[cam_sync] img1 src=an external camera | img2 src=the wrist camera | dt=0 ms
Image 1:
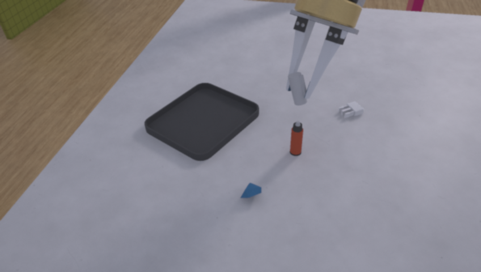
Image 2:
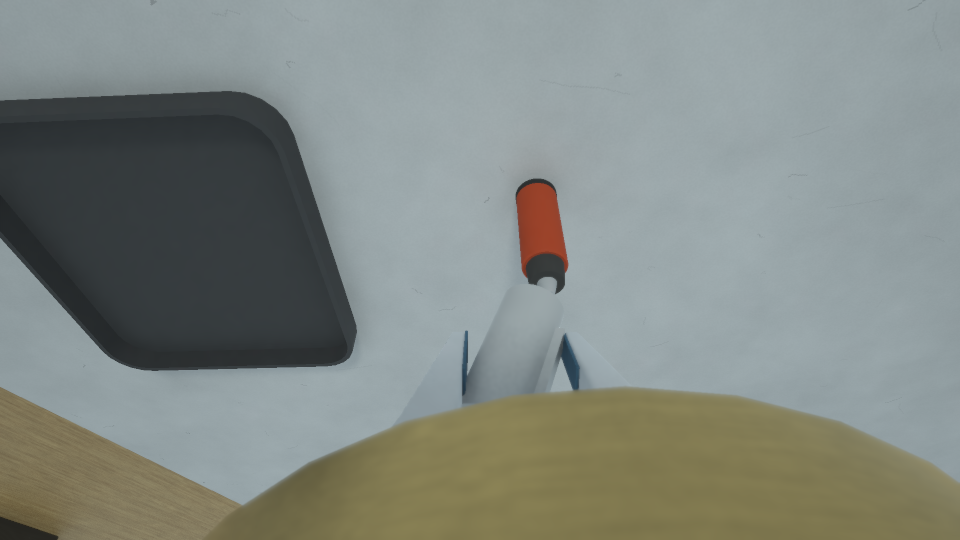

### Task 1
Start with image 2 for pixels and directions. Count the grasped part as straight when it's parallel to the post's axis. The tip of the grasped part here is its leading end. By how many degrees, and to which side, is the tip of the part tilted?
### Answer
19.4° to the right
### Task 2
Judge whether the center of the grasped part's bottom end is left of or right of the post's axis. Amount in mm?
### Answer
5.1 mm left
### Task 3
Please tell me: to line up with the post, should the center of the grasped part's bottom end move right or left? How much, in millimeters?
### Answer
5.1 mm right
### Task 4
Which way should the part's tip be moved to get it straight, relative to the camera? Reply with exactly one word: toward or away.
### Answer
toward
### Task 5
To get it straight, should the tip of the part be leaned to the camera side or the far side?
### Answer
Lean it 4.1° to the camera side.
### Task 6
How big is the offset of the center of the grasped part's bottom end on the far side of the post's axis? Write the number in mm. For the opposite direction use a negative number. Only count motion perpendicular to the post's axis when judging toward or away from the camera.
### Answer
-17.1
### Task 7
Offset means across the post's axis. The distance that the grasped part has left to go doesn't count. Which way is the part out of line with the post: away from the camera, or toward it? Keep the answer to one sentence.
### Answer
It is out of line toward the camera.
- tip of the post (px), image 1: (298, 121)
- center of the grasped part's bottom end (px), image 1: (300, 102)
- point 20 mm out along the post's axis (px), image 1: (299, 110)
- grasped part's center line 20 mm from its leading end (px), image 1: (297, 89)
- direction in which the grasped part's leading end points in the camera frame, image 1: [0.28, 0.85, 0.44]
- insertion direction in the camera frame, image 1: [0.03, 0.75, 0.66]
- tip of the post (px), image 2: (548, 295)
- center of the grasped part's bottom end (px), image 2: (533, 306)
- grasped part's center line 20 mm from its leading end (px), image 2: (512, 359)
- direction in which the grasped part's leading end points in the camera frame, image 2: [0.34, -0.64, 0.69]
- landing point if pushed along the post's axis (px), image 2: (528, 260)
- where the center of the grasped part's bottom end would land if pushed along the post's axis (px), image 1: (300, 113)
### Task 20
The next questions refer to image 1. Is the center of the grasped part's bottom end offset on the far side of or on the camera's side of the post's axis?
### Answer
far side
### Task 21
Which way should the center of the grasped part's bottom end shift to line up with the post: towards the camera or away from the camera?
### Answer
towards
